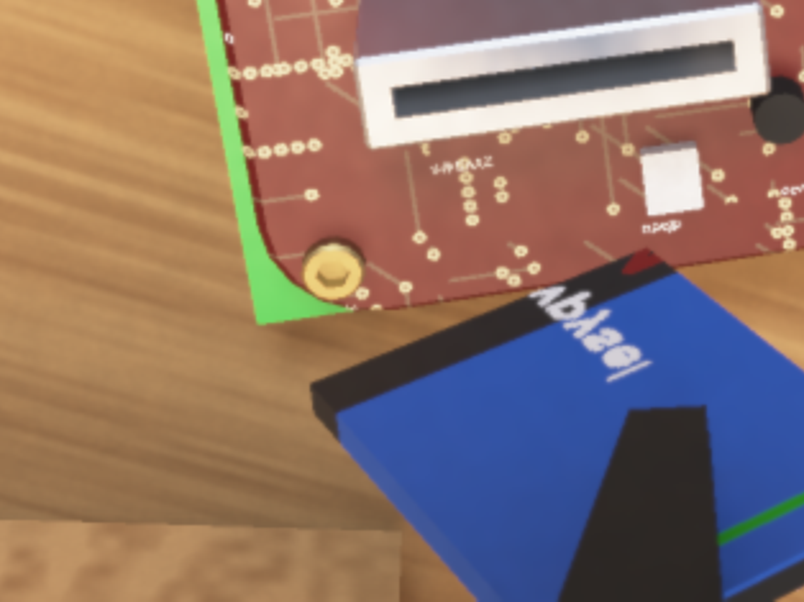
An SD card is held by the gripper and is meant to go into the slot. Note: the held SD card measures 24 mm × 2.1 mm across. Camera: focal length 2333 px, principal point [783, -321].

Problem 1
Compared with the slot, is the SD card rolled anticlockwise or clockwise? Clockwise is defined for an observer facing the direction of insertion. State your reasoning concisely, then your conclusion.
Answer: Across its leading end, its midline runs from [310, 396] to [646, 259]
Matched to the slot, that would run from [311, 403] to [645, 254]
So it's rolled about 2° clockwise
So: Clockwise
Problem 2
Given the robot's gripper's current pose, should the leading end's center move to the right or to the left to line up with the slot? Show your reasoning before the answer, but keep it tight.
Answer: Leading end at [485, 325], slot at [565, 79]
Gap along the axis ≈ 20.1 mm
Pushed straight in, it lands at [483, 165]
Its miss has a component of 85.3 px to the left
Scale that way ≈ 14.11 px/mm
Offset = 85.3 / 14.11 = 6.0 mm
So: Right
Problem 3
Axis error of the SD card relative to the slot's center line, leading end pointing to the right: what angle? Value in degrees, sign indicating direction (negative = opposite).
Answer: -27
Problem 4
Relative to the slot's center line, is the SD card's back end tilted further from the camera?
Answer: No
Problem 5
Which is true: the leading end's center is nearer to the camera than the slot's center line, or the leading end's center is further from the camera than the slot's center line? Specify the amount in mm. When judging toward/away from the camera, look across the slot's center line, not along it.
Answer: 6.4 mm further
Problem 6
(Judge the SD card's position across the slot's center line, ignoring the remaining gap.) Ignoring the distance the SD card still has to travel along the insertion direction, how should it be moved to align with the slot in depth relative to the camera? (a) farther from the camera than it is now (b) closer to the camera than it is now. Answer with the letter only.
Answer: b
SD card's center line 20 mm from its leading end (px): [649, 479]
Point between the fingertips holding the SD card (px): [675, 500]
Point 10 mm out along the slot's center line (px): [570, 149]
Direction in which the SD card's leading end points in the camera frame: [-0.57, -0.22, 0.79]
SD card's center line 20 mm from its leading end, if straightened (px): [487, 531]
